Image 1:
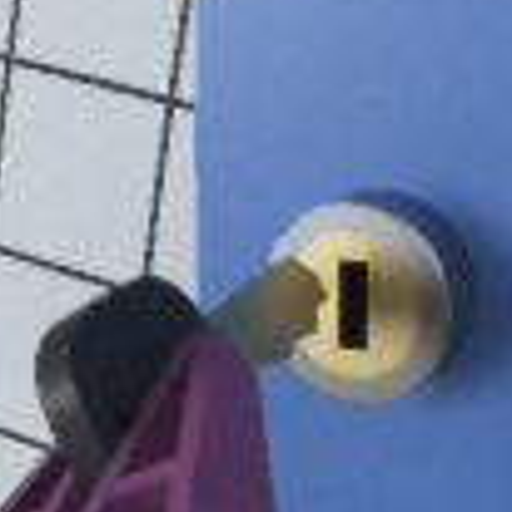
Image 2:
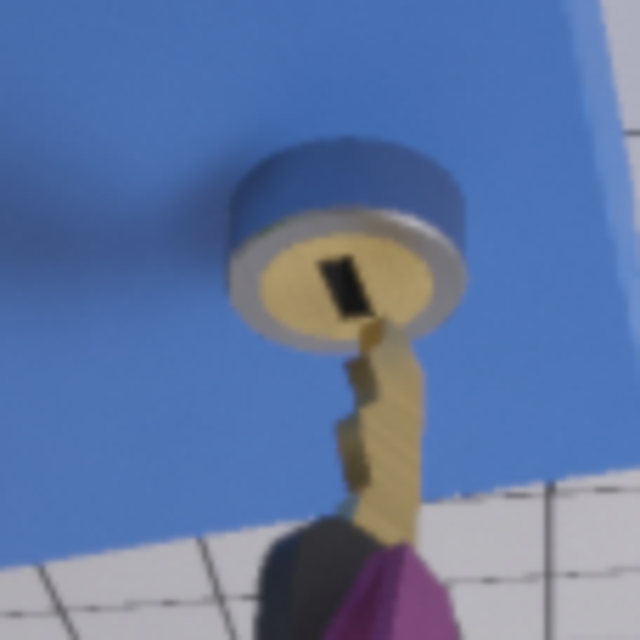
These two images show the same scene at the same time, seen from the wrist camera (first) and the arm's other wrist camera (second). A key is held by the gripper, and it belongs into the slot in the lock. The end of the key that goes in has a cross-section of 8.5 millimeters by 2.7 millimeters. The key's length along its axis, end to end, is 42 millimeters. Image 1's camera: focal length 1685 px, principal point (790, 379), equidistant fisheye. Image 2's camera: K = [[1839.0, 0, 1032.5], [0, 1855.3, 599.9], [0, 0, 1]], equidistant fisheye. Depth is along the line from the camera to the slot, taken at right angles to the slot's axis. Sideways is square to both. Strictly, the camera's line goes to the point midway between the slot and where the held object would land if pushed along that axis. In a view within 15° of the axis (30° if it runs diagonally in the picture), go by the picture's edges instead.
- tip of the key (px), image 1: (312, 290)
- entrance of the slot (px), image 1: (352, 305)
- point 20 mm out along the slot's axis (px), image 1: (253, 356)
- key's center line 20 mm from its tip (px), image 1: (217, 363)
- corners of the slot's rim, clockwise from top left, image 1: (337, 258), (367, 261), (367, 351), (337, 347)
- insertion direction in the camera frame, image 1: [0.19, -0.26, 0.95]
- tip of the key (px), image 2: (382, 328)
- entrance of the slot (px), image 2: (346, 288)
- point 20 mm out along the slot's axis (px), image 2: (347, 502)
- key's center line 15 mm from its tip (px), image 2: (373, 481)
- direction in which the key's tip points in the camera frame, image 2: [-0.15, -0.86, 0.49]
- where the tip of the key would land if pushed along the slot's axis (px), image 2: (382, 296)
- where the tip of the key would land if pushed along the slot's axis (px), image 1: (327, 283)
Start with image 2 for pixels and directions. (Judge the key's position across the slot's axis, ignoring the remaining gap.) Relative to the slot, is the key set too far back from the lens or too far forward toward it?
Too far back from the lens, 1 mm.
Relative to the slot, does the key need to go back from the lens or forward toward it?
Forward toward the lens, 1 mm.
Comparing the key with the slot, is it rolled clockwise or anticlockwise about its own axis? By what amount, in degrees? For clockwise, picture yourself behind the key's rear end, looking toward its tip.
anticlockwise, 26°
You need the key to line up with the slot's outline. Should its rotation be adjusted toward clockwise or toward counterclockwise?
It should be adjusted toward clockwise.
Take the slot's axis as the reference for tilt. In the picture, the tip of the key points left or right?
right
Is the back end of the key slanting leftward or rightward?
It slants leftward.
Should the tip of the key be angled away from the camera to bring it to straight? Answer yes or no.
no
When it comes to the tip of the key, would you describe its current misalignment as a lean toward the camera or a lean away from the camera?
Away
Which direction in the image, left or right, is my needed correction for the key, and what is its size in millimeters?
Left, 3 mm
